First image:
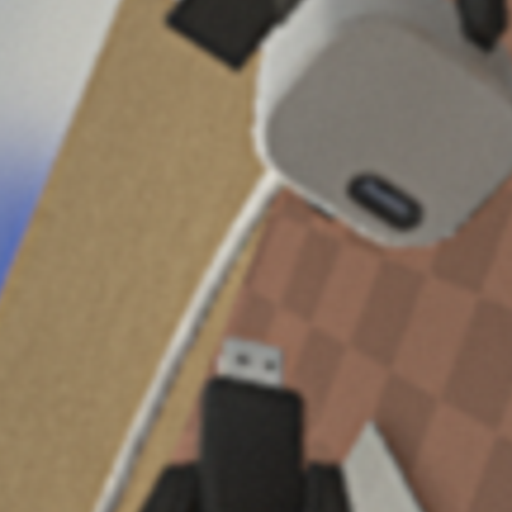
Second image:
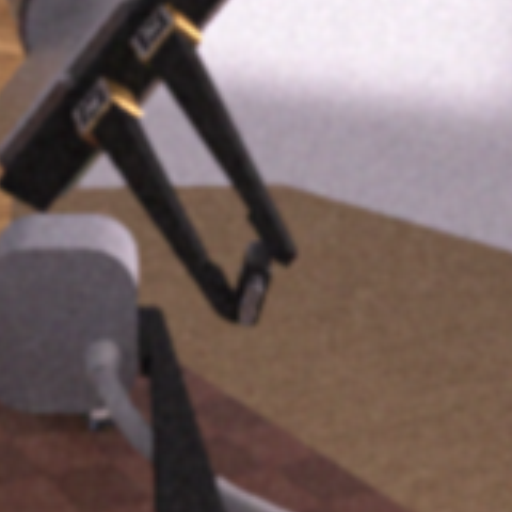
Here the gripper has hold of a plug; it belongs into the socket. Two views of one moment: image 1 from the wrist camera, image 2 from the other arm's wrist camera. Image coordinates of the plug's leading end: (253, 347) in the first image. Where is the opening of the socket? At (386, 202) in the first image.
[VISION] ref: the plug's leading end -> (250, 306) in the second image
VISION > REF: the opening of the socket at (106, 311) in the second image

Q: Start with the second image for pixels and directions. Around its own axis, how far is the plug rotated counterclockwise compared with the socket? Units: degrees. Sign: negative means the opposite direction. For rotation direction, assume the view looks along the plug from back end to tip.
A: 15
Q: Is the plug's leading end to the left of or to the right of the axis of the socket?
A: right
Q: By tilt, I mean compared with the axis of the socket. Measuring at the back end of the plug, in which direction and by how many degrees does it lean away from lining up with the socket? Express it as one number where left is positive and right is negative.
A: -9°
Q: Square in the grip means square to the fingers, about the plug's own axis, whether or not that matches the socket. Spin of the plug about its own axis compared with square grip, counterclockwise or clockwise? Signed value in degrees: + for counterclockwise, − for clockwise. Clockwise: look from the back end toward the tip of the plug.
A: -24
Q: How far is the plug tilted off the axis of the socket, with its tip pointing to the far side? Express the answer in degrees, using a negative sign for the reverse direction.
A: -11
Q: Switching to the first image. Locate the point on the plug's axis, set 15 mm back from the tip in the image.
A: (252, 448)
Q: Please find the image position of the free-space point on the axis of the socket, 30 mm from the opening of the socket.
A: (399, 365)
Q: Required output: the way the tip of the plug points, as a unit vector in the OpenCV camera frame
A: [-0.04, -0.71, 0.71]
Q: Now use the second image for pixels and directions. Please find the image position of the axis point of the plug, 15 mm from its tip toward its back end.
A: (252, 283)
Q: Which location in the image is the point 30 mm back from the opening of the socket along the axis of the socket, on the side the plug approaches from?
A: (109, 246)
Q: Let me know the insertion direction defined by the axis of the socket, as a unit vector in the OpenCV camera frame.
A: [0.00, 0.23, -0.97]
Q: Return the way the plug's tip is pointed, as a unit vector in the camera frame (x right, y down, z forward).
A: [-0.17, 0.06, -0.98]
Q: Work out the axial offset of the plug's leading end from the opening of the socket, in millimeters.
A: 1.6 mm
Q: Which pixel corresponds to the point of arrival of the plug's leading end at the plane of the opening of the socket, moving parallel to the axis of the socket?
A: (251, 310)
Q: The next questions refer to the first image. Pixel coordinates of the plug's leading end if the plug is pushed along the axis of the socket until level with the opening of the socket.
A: (253, 339)
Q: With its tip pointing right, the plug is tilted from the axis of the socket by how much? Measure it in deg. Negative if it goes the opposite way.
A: -2
